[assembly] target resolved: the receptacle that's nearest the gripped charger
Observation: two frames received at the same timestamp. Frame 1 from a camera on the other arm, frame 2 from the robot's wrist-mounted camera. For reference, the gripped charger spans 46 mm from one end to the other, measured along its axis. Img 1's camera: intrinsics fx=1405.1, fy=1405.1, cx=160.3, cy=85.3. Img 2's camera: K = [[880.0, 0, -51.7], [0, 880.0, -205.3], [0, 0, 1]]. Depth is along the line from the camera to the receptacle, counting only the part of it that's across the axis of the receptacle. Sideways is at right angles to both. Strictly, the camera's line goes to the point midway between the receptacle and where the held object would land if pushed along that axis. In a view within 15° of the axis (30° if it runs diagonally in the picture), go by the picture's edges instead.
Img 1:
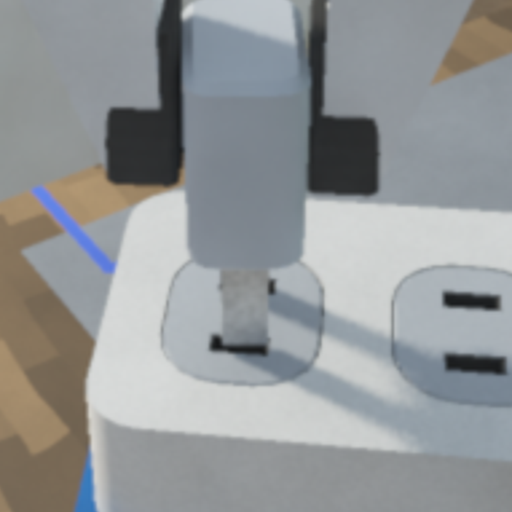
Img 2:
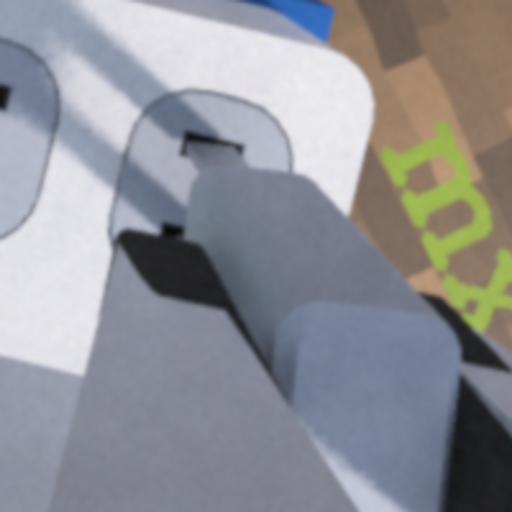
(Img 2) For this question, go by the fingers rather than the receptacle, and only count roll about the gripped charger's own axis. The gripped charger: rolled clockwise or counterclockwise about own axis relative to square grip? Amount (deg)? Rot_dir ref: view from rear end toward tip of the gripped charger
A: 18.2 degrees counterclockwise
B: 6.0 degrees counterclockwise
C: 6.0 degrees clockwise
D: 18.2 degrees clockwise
B

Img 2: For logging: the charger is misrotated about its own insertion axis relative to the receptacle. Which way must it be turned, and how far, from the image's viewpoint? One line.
clockwise 7.6 degrees

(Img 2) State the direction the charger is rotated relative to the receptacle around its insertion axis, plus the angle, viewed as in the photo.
counterclockwise, 7.6°

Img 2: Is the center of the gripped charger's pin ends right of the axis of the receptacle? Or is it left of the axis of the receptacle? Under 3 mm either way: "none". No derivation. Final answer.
none

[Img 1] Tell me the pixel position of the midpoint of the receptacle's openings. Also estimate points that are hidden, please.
(243, 313)

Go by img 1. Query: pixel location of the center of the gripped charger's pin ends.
(242, 311)

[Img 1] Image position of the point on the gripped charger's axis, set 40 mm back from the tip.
(243, 76)

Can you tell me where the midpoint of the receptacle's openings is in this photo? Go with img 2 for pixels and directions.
(200, 195)

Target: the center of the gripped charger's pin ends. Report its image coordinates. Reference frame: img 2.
(203, 195)

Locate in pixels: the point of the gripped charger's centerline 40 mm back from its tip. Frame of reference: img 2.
(333, 403)

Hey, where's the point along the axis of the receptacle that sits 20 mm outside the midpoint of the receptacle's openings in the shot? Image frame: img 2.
(251, 277)

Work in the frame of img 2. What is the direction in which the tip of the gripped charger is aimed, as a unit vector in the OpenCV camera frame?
[0.00, 0.00, 1.00]

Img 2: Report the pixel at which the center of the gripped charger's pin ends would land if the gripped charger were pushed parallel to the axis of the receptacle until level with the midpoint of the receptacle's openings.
(202, 192)

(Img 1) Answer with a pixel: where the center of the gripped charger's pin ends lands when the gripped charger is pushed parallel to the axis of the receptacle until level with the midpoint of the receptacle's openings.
(242, 315)

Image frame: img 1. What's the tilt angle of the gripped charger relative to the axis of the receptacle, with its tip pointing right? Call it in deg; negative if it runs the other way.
0.0

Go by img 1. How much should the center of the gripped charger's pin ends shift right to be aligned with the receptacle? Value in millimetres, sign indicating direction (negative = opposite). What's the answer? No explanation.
0.1
